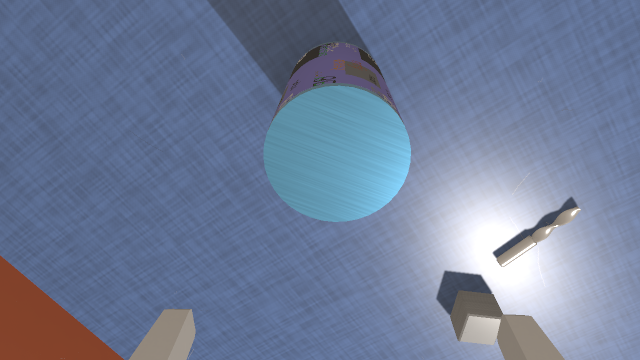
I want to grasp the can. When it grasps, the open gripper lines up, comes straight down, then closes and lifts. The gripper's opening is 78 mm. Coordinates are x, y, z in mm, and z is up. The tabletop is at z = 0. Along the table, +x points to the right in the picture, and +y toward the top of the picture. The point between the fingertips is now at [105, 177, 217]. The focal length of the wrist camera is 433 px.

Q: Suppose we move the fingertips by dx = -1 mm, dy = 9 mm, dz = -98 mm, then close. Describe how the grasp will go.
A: It's held firmly, and lifts cleanly.
